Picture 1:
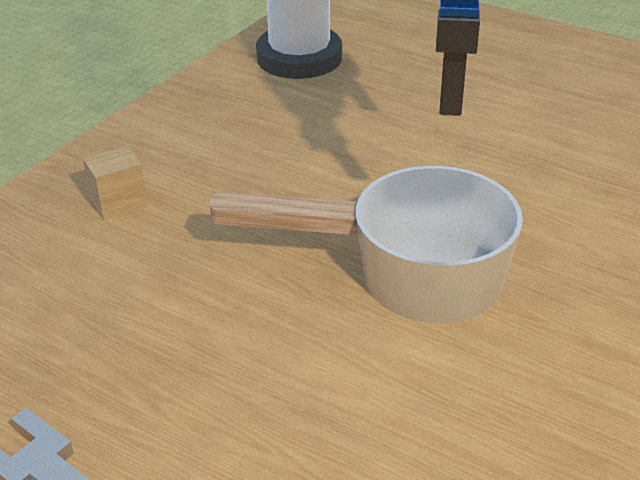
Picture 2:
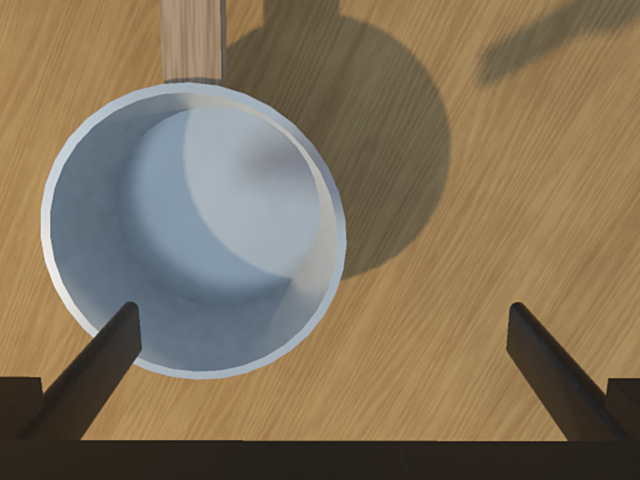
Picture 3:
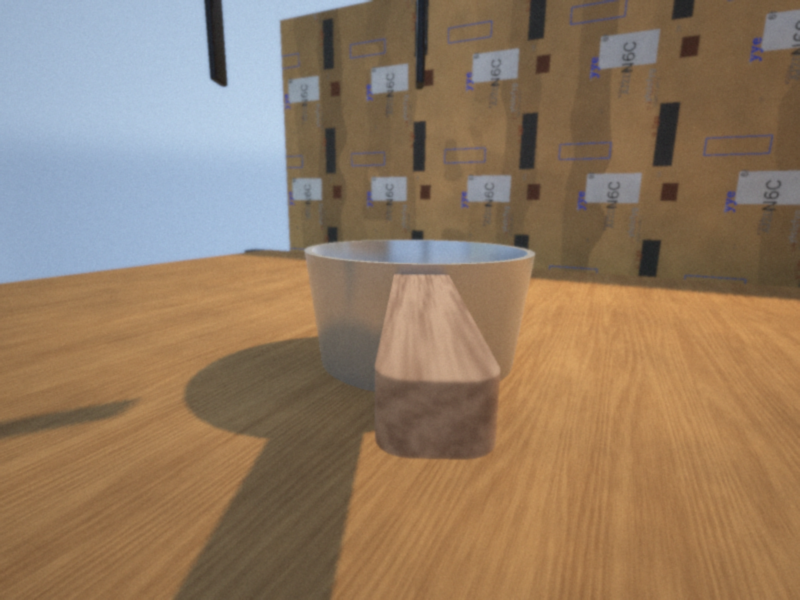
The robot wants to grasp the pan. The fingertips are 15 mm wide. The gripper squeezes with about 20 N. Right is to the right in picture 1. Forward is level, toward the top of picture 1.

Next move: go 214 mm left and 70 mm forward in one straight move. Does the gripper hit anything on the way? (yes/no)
no
